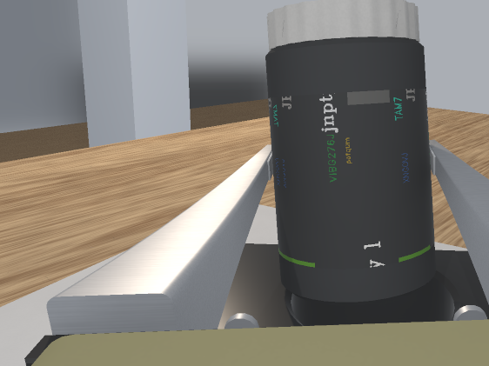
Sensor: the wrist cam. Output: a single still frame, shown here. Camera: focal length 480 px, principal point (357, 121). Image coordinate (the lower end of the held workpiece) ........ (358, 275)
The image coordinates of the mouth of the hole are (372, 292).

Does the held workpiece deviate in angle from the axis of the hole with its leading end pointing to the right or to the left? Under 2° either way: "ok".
Right
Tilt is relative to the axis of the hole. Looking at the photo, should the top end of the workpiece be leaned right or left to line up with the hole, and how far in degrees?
Right, 5.0°
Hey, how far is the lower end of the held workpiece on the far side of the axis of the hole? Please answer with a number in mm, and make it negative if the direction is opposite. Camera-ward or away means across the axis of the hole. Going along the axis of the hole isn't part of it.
4.0
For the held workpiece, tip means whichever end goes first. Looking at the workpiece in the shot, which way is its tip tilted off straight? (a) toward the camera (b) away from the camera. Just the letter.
a
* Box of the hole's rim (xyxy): [291, 255, 454, 343]
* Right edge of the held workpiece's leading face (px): (430, 271)
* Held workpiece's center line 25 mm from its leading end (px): (354, 207)
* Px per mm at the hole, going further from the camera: 1.5
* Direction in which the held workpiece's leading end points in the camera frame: [0.06, 1.00, 0.04]
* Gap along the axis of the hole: 4.3 mm
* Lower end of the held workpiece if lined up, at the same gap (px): (372, 281)
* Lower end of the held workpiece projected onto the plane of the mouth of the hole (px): (358, 285)
